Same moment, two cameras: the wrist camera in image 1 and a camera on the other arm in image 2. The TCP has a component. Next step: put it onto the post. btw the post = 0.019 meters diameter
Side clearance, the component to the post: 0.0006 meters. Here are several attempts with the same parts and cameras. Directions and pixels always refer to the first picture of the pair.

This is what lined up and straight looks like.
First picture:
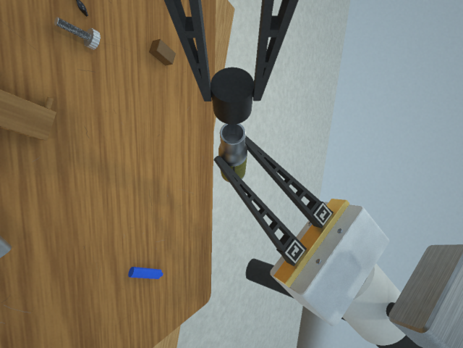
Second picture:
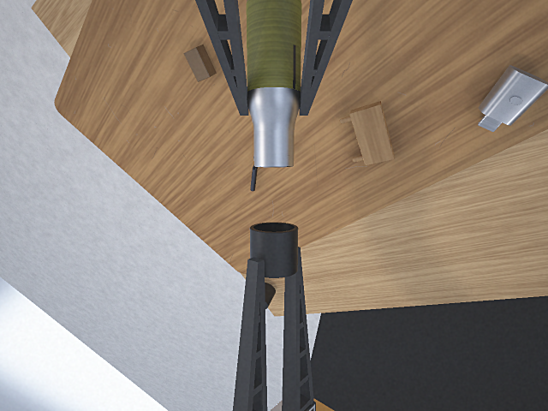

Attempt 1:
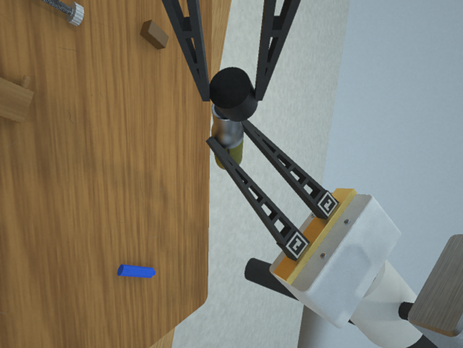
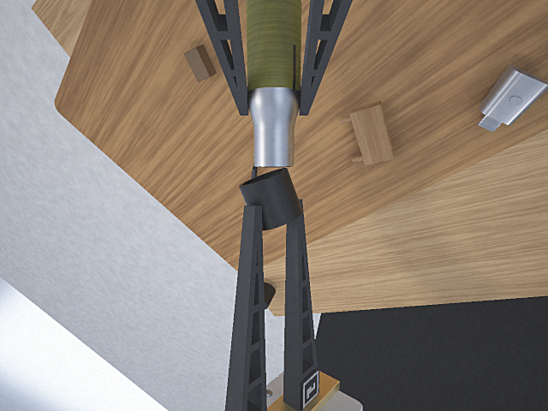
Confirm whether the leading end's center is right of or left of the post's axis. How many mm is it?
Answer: 8.2 mm right

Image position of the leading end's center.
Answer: [239, 103]

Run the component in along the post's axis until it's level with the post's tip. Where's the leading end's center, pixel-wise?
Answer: [239, 107]

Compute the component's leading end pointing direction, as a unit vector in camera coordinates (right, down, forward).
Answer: [0.28, 0.14, 0.95]
